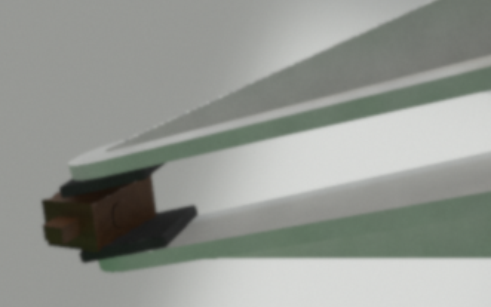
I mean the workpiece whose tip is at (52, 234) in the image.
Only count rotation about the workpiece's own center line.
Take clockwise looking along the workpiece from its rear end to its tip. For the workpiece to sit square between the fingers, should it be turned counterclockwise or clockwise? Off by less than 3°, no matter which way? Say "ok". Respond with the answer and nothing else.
clockwise

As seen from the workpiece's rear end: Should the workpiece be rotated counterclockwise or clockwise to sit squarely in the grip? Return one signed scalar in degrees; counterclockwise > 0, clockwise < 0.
-12

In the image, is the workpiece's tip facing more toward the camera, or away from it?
toward
